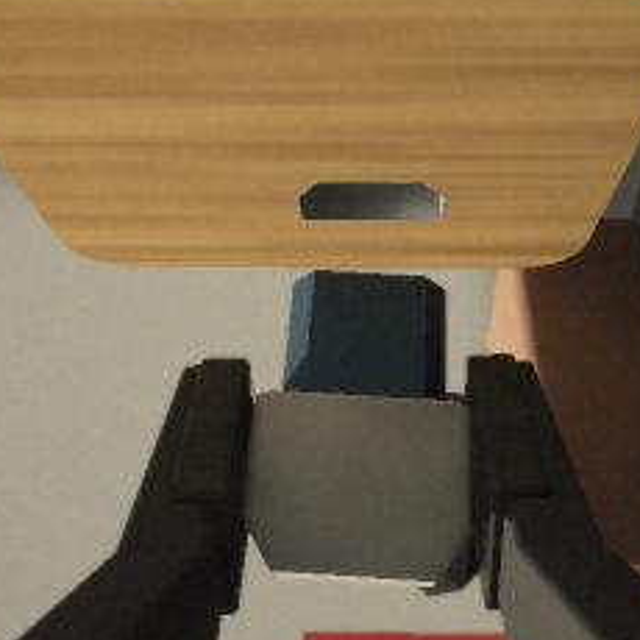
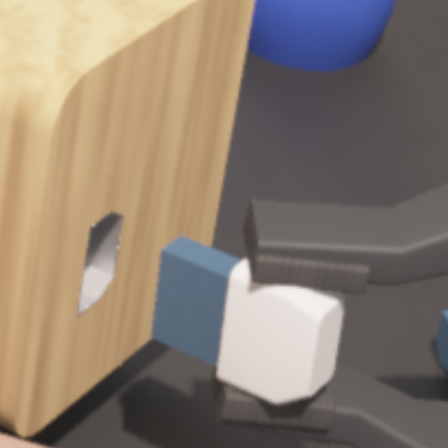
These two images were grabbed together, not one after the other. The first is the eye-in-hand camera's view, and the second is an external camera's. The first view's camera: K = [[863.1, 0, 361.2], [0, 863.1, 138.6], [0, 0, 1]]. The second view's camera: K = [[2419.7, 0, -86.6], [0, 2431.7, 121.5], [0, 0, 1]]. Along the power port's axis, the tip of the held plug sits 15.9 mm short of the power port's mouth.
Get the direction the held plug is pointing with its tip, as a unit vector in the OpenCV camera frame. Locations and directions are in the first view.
[0.06, -0.86, 0.50]

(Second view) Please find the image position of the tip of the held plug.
[171, 281]

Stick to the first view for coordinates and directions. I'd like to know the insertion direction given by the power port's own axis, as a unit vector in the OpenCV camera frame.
[0.01, -0.86, 0.51]

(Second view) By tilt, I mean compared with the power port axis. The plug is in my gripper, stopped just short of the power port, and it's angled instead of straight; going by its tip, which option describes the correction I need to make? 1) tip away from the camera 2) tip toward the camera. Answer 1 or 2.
2

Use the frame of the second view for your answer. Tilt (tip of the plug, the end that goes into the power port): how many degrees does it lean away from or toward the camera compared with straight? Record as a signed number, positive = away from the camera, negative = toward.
2°

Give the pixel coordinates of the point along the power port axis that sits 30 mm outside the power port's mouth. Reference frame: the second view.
[218, 315]

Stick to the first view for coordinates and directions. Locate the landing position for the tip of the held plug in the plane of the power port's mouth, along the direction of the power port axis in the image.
[370, 191]

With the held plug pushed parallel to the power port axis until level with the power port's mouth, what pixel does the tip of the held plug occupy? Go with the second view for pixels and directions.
[109, 252]

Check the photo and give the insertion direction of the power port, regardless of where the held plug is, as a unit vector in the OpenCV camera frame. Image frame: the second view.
[-0.80, -0.37, 0.48]

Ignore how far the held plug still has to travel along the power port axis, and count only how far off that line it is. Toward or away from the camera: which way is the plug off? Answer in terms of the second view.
Away from the camera

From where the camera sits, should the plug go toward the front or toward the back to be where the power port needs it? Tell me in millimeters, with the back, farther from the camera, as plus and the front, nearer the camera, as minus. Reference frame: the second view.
-2.8 mm

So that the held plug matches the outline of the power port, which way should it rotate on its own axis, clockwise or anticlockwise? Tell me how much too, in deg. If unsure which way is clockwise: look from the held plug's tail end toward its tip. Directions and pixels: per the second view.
Anticlockwise, 1°

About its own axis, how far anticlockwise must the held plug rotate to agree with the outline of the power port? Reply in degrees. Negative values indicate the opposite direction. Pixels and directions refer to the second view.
1

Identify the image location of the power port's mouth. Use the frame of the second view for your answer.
[100, 259]

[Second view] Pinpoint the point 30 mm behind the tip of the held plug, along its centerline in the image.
[292, 333]

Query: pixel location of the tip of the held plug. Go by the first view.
[370, 288]

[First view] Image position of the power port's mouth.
[371, 201]
